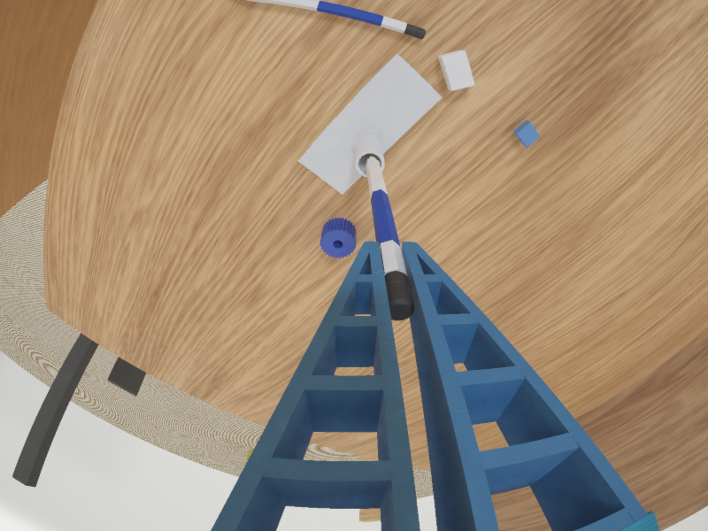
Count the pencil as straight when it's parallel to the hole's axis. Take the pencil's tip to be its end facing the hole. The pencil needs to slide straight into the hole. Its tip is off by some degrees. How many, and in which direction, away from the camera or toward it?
3.6 degrees, away from the camera.
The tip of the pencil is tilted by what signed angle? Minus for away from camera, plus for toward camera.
-3.6°
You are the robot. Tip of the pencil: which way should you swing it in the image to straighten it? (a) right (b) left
a
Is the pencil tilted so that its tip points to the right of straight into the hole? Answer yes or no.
no
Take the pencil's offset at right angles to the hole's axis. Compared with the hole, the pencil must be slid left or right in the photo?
Left
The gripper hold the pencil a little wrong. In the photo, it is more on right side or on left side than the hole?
Right side
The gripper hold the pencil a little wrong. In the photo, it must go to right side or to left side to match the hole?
Left side
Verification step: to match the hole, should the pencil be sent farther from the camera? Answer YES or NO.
YES
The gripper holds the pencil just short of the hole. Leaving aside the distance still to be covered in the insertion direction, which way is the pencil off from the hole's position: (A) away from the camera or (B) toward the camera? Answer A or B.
B
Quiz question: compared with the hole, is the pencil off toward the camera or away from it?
Toward it
